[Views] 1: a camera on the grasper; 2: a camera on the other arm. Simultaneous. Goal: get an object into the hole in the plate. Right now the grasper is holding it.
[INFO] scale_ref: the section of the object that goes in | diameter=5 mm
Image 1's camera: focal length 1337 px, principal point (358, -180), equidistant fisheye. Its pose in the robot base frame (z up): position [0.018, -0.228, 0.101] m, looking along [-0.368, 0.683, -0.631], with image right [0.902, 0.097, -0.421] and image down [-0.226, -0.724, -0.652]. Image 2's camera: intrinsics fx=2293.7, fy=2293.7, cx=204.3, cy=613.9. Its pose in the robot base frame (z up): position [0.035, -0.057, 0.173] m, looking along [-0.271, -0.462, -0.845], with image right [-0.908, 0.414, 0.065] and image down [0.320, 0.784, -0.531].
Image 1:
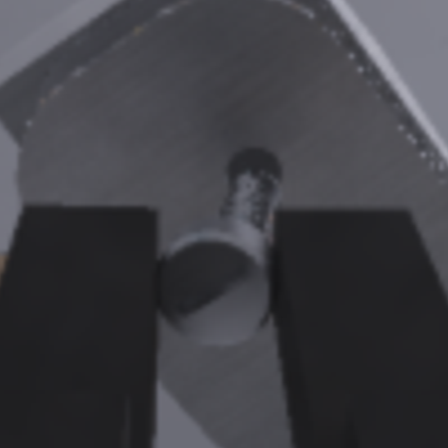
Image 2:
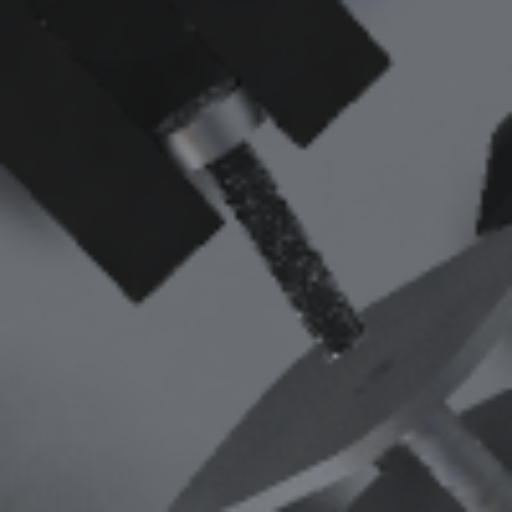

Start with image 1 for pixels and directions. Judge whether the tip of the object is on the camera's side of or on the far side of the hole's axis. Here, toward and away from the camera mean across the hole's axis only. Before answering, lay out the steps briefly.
Image 1: tip at (257, 195), hole at (254, 173)
Image 2: tip at (346, 346), hole at (375, 375)
Let g be the gap along the axis, d the offset away from image 1's camera, and s the offset to the right in image 1
s ≈ 0.0 mm
In image 1 it looks 2.1 mm out along the axis: 0.35 g + 0.94 d = 2.1
In image 2 it looks 3.9 mm out along the axis: 0.98 g + 0.2 d - 0.03 s = 3.9
Solving: g = 3.8 mm, d = 0.8 mm
So: far side
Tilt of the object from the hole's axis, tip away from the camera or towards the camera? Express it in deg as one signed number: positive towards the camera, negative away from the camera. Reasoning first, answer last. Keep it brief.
Tip at (257, 195)
20 mm back along its center line: (226, 264)
If it were straight, that would be at (270, 283)
The difference has a component of 23.1 px towards the camera
At about 11.14 px/mm, that's 23.1 / 11.14 = 2.1 mm
Its back end leans asin(2.1 / 20) = 6° that way, so its tip points away from the camera
So: -6
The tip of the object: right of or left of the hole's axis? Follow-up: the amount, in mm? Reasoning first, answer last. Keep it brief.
Tip at (257, 195), hole at (254, 173)
Gap along the axis ≈ 3.8 mm
Pushed straight in, it lands at (255, 181)
Its miss has a component of 0.3 px right
Scale that way ≈ 10.28 px/mm
Offset = 0.3 / 10.28 = 0.0 mm
So: 0.0 mm
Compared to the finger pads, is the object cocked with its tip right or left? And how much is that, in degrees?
right, 10 degrees
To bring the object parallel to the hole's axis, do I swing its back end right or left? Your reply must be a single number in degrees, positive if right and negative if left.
10
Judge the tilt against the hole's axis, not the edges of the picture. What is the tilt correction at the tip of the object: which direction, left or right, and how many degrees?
Left, 10°
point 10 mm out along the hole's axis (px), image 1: (259, 211)
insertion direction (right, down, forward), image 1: [-0.12, -0.09, 0.99]
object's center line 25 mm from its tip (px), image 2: (205, 119)
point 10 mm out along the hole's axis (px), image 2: (304, 297)
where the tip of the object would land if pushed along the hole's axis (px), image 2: (373, 375)
